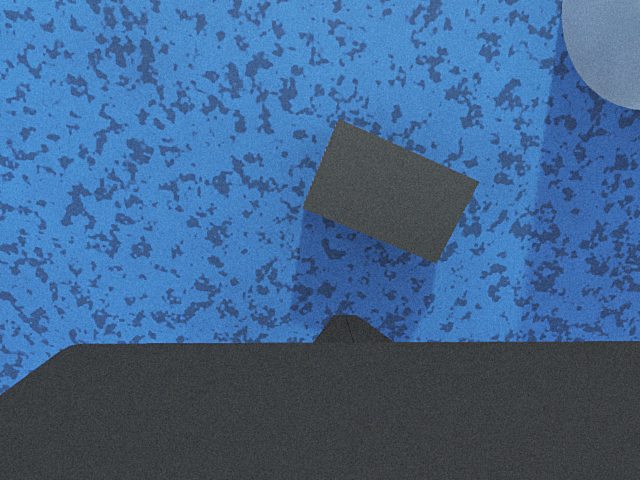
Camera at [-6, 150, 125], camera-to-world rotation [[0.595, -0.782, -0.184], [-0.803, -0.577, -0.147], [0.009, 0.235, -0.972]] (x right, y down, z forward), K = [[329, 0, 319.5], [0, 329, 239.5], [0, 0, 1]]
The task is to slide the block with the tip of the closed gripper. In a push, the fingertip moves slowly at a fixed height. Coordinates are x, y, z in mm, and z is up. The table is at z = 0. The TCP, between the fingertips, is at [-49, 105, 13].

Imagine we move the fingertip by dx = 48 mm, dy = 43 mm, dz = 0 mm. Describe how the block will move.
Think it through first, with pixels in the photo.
The push goes from [344, 328] to [329, 149].
In the photo, it goes mostly up.
The center of mass is at [382, 191].
The push's line passes left of the center of mass.
Pushing up, left of the center of mass, turns it clockwise.
Answer: It slides, and turns clockwise by about 45° (seen from above).
